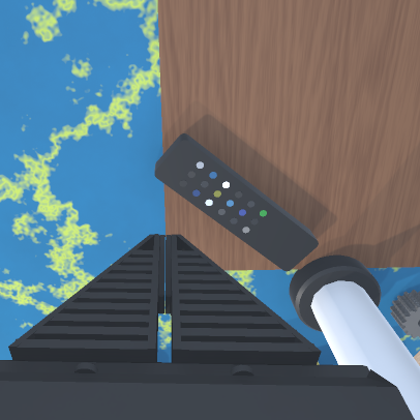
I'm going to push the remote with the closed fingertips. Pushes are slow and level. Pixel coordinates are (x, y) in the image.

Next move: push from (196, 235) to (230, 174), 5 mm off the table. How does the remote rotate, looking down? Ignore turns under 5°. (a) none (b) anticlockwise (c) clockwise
c
